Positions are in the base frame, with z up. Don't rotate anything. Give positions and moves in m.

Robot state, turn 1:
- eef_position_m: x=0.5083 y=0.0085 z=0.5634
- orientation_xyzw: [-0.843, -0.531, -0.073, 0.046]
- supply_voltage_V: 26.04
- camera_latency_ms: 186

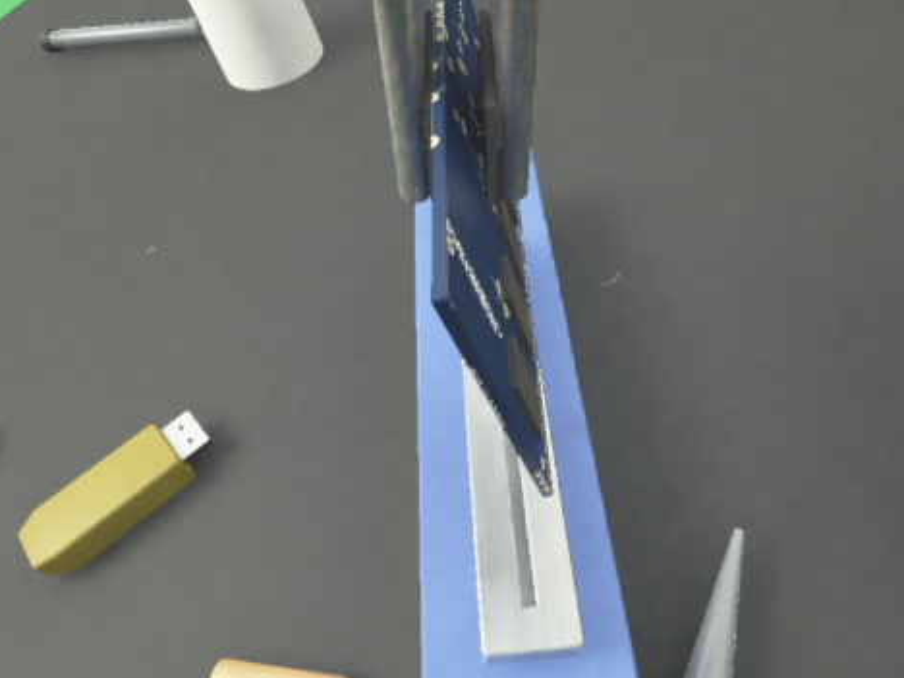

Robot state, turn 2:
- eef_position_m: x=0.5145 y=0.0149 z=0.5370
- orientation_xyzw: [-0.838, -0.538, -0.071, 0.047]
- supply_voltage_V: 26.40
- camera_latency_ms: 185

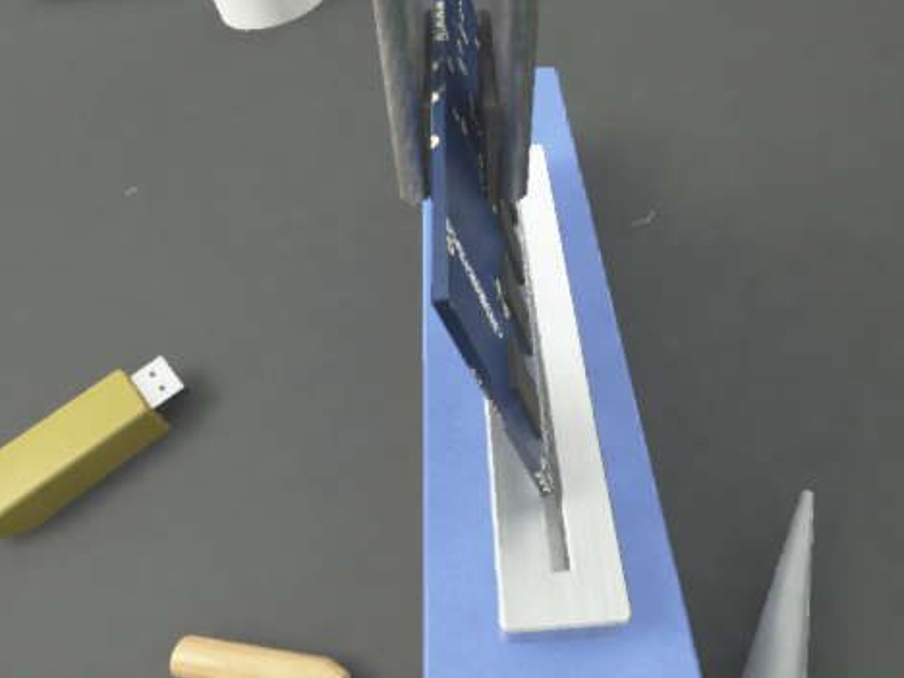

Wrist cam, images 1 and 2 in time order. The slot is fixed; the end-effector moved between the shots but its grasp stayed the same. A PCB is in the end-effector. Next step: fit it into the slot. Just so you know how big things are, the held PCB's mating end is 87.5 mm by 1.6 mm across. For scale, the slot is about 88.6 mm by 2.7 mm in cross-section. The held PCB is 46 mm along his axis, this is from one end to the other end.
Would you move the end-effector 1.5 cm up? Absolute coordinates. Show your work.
Now at x=0.5145 y=0.0149 z=0.5370
Move by x=0.0000 y=0.0000 z=0.0150
x: 0.5145 + 0.0000 = 0.5145
y: 0.0149 + 0.0000 = 0.0149
z: 0.5370 + 0.0150 = 0.5520
=> x=0.5145 y=0.0149 z=0.5520
